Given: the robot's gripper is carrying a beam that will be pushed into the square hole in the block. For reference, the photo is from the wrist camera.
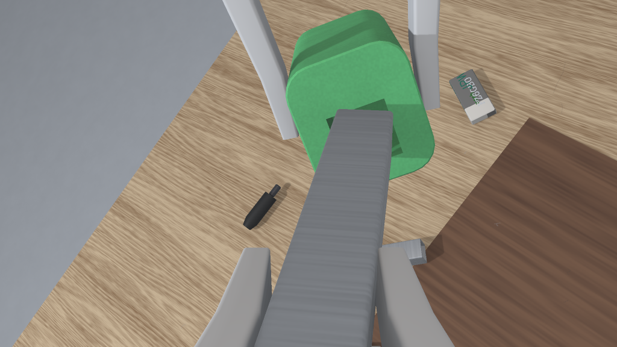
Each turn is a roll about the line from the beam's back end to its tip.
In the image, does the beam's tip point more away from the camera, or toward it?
away
